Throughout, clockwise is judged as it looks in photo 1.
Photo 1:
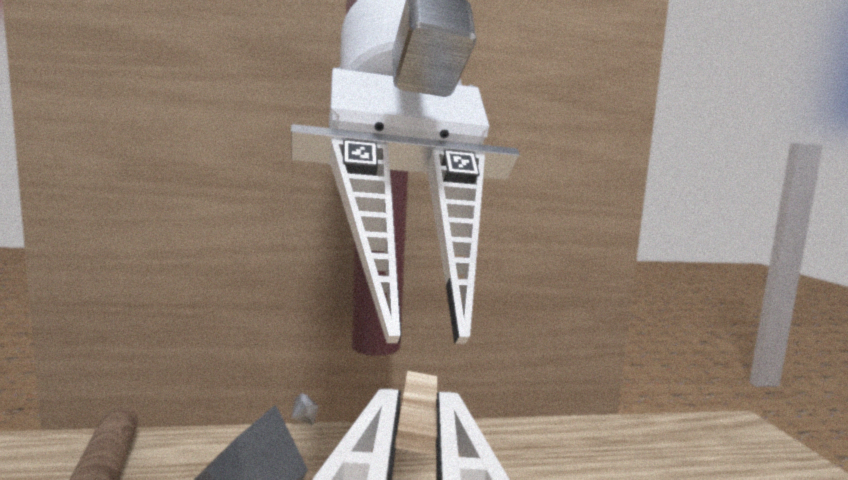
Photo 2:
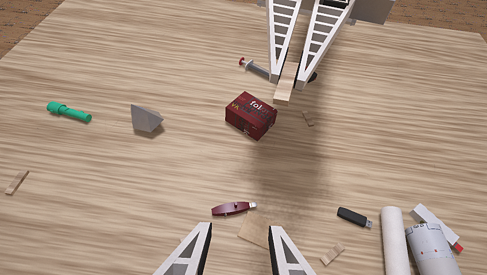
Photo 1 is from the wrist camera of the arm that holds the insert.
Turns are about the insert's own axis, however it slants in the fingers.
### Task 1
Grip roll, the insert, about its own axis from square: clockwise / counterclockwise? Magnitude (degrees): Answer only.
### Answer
7 deg clockwise
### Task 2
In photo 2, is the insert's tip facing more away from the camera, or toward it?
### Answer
toward
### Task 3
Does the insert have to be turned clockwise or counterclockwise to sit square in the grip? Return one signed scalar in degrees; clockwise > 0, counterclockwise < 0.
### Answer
-7
